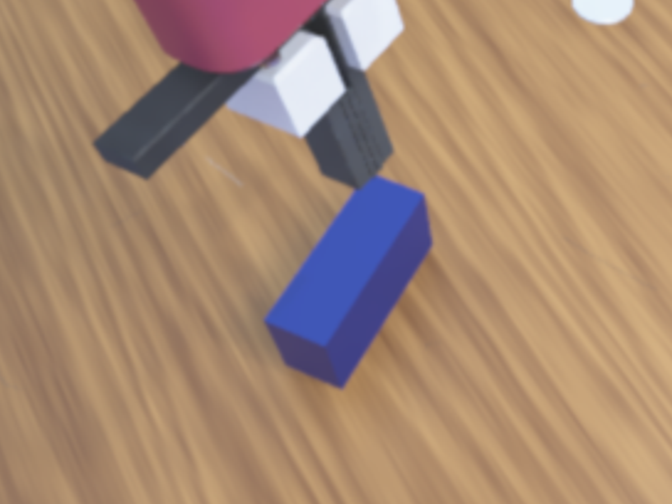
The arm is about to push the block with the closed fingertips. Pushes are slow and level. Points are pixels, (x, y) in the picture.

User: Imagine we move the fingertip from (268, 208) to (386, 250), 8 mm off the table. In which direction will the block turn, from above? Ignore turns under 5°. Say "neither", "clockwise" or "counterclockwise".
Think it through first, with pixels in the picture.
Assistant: In the picture, it goes mostly right.
The center of mass is at (355, 279). Projected to the push's height, it's at (358, 291).
The push's line passes above the center of mass.
Pushing right, above the center of mass, turns it clockwise.
Answer: clockwise
